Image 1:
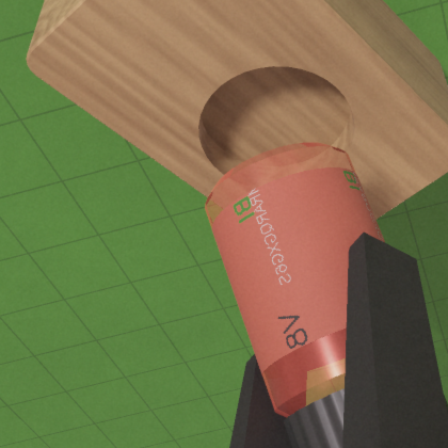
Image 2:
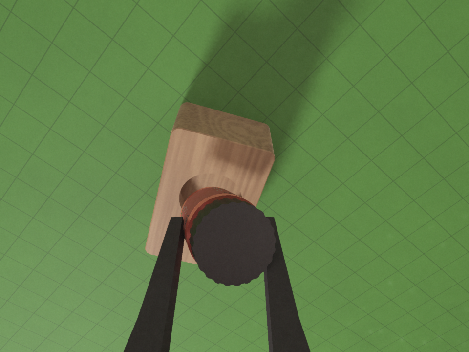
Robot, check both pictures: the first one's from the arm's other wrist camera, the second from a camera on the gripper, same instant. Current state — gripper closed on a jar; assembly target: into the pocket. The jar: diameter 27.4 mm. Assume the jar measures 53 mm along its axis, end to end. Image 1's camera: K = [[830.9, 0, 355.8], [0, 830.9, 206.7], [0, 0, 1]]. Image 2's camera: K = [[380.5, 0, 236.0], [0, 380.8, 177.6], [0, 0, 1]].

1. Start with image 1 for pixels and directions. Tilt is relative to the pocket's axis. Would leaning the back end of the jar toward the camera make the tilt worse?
No

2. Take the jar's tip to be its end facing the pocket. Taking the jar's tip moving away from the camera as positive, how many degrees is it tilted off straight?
-26.2°

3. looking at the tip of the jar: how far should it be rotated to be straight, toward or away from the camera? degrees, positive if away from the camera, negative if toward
+26.2°

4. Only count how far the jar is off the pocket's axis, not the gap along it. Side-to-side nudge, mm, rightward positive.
0.9 mm

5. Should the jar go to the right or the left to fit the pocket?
It should go to the right.

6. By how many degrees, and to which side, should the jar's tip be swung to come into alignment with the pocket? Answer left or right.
16.1 degrees, right
